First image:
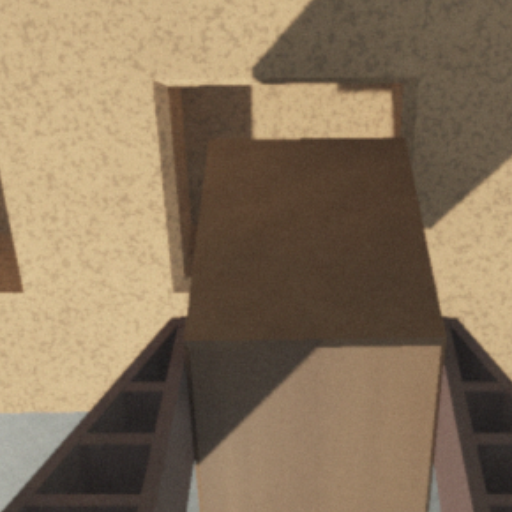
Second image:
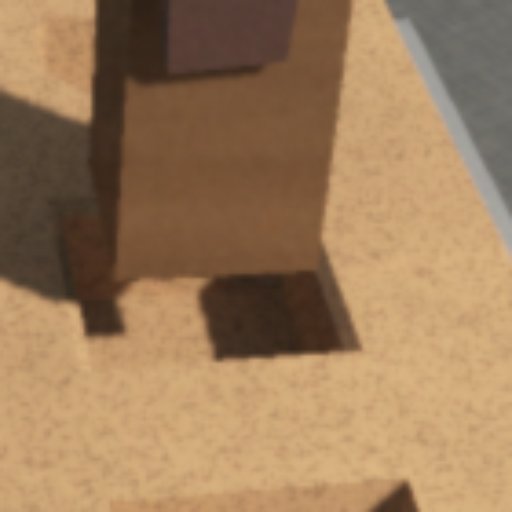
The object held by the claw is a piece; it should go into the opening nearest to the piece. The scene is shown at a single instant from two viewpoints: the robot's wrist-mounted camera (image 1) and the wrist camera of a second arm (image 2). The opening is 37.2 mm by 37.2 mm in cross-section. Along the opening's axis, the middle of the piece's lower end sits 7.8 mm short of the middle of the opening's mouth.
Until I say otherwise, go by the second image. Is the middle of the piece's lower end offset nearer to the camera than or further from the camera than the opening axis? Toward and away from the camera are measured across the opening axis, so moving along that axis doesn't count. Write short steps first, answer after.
The second image: tip at (199, 218), opening at (198, 272)
The first image: tip at (307, 217), opening at (287, 192)
Let g be the gap along the axis, d the offset away from the second image's camera, and s the offset to the right in the second image
s ≈ -0.5 mm
In the second image it looks 8.1 mm out along the axis: 0.79 g + 0.61 d = 8.1
In the first image it looks 3.2 mm across the axis (right is positive): 0.98 d - 0.21 s = 3.2
Solving: g = 7.8 mm, d = 3.2 mm
So: Further

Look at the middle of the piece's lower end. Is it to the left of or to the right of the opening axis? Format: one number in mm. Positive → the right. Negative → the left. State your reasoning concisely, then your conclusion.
Tip at (199, 218), opening at (198, 272)
Gap along the axis ≈ 7.8 mm
Pushed straight in, it lands at (196, 259)
Its miss has a component of 3.6 px to the left
Scale that way ≈ 6.59 px/mm
Offset = 3.6 / 6.59 = 0.5 mm
So: -0.5
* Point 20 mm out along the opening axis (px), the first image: (288, 261)
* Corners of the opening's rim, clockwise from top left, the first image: (166, 91), (404, 88), (394, 280), (183, 283)
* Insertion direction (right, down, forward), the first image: [-0.03, -0.56, 0.83]
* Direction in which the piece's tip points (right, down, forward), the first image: [-0.02, -0.57, 0.82]
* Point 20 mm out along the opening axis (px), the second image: (206, 163)
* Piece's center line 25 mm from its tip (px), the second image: (211, 77)
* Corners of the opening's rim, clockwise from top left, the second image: (61, 207), (292, 194), (347, 343), (92, 360)
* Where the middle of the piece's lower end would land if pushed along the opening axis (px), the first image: (306, 192)
